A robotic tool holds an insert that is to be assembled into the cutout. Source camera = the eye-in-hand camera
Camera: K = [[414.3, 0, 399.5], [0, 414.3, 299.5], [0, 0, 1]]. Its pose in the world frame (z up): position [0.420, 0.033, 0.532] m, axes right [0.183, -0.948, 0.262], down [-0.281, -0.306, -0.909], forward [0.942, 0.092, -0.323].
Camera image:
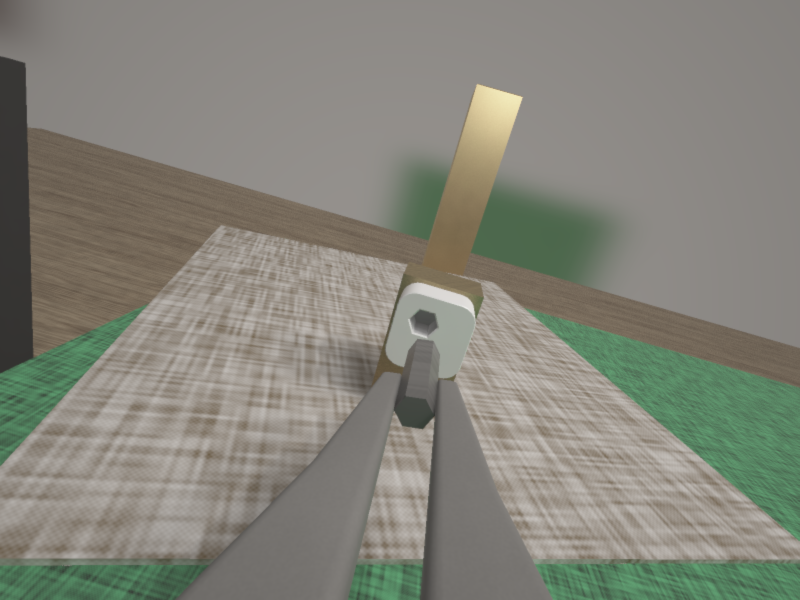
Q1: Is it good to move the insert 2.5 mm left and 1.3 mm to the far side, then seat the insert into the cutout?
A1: No. Roll the insert 10 deg clockwise, as seen from its back end. Then make that move, and slide it straight in.
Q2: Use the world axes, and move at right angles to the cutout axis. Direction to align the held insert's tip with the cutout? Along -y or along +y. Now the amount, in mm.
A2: 2.3 mm +y
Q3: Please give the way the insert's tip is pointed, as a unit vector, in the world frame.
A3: [1.00, 0.06, 0.00]
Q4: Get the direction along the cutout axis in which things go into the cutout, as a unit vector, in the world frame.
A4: [1.00, 0.06, 0.00]
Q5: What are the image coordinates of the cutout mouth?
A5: (423, 323)
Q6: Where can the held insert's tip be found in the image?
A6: (424, 352)
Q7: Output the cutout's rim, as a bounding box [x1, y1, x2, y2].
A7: [409, 310, 437, 336]
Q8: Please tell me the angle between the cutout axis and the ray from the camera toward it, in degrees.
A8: 21
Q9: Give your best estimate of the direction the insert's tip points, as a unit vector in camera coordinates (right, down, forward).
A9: [0.12, -0.30, 0.95]
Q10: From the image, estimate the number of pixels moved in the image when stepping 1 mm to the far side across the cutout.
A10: 1.9
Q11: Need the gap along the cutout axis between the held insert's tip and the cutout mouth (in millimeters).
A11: 34.6
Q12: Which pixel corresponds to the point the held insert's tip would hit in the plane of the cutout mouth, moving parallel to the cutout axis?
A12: (429, 322)
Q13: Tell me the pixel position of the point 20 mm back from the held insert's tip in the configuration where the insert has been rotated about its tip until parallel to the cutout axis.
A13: (420, 375)
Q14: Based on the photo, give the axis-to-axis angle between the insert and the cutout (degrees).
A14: 0
